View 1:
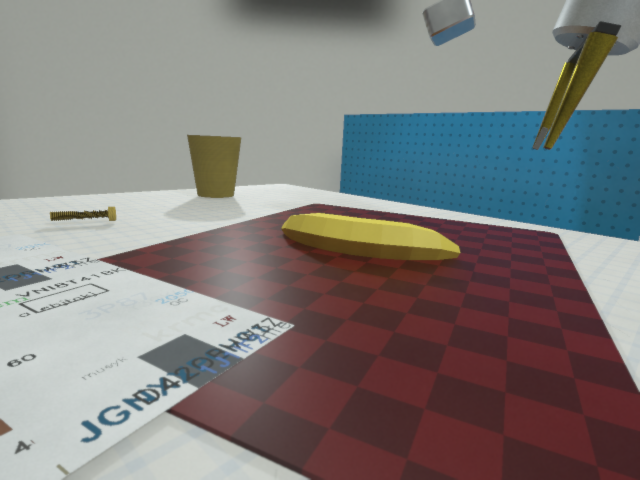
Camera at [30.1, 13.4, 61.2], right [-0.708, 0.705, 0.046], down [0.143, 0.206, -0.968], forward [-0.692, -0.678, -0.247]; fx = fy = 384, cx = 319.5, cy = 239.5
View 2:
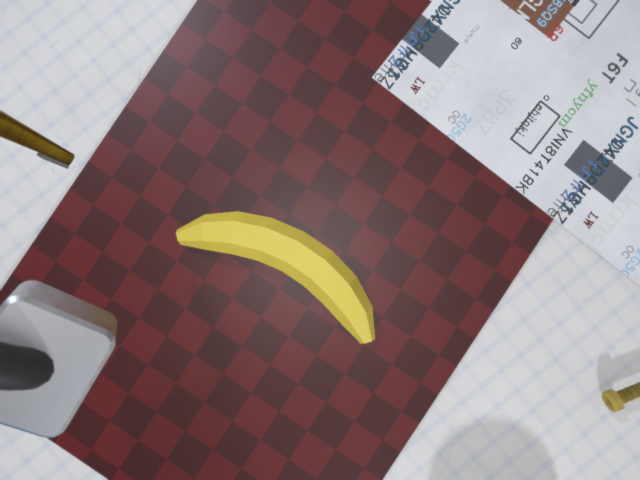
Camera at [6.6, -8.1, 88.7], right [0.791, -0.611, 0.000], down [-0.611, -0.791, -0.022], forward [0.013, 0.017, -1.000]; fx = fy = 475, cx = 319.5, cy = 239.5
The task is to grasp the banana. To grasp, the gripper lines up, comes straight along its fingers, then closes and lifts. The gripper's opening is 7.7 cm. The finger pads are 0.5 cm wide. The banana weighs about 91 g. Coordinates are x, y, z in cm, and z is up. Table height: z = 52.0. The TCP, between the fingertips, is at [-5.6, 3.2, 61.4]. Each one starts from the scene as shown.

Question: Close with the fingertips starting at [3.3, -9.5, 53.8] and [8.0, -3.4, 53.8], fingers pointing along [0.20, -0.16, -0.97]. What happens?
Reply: It slips out of the fingers as they lift.

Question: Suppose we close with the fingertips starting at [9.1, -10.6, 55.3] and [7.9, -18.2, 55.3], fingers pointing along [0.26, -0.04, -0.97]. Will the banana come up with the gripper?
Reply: No.

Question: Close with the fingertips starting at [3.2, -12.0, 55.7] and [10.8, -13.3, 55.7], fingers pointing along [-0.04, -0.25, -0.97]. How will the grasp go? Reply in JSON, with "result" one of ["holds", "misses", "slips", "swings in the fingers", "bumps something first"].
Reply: {"result": "misses"}

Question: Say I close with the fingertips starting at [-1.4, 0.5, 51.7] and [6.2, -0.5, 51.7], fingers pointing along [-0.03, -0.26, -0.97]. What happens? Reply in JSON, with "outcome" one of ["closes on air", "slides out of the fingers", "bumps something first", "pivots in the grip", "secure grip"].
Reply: {"outcome": "bumps something first"}

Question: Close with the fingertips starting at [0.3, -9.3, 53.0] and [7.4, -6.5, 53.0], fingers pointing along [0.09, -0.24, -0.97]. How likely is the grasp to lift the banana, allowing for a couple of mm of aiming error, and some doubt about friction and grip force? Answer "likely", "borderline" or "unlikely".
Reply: likely
